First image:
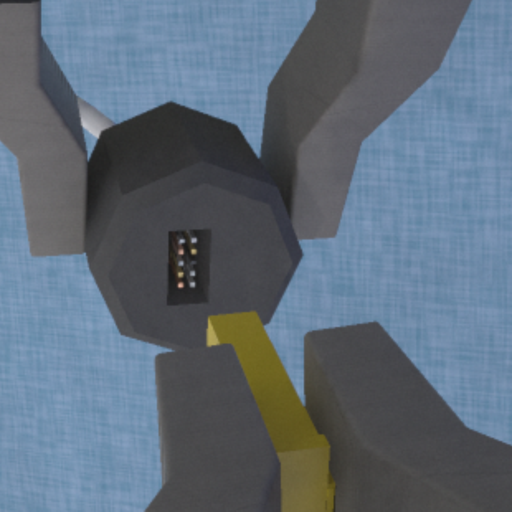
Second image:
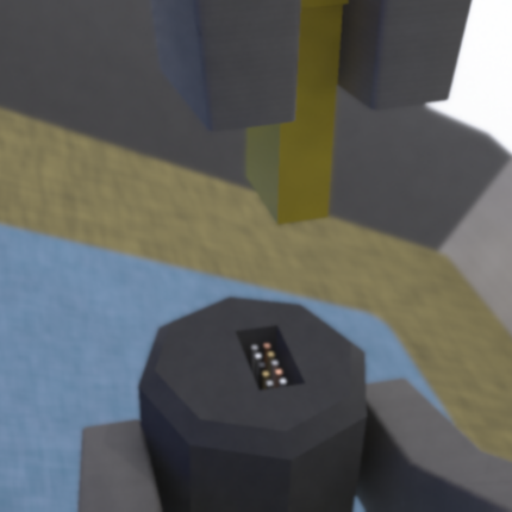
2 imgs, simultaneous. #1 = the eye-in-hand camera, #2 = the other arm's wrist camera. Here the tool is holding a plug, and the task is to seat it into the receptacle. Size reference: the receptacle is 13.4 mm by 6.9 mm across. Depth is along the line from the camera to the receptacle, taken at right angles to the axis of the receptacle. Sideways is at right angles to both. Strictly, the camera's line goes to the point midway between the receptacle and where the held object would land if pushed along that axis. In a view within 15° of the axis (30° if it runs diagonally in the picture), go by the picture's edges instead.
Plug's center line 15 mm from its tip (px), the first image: [261, 425]
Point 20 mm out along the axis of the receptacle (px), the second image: [274, 243]
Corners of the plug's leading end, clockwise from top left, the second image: [245, 178], [291, 172], [328, 219], [277, 227]
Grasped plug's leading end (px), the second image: [284, 197]
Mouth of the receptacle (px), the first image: [189, 267]

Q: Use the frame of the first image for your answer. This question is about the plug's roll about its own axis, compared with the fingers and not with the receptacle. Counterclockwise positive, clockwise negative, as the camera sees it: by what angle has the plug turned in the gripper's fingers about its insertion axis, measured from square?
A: -3°

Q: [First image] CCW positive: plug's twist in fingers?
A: -3°
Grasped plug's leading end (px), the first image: [230, 354]
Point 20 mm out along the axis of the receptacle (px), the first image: [216, 336]
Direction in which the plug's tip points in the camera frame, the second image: [0.04, 0.88, 0.48]
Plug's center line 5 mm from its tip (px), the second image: [286, 163]
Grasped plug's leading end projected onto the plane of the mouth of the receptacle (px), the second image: [275, 368]
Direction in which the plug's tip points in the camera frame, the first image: [-0.18, -0.32, 0.93]

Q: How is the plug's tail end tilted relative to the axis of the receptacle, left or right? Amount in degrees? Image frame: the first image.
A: 1 deg right
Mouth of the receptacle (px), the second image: [268, 356]

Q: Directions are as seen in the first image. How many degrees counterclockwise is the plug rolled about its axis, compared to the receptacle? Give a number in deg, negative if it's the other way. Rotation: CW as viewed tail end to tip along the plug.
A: 1

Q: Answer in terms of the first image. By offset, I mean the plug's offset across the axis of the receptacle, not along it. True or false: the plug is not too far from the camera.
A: True

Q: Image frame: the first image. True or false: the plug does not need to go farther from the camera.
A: False
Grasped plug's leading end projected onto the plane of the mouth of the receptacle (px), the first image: [188, 252]

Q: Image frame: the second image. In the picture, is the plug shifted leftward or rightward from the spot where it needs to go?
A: It's shifted rightward.

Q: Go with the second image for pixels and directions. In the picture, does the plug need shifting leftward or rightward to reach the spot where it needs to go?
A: It needs shifting leftward.

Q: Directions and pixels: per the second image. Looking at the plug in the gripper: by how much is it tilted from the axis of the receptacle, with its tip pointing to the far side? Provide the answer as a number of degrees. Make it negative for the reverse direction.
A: 0
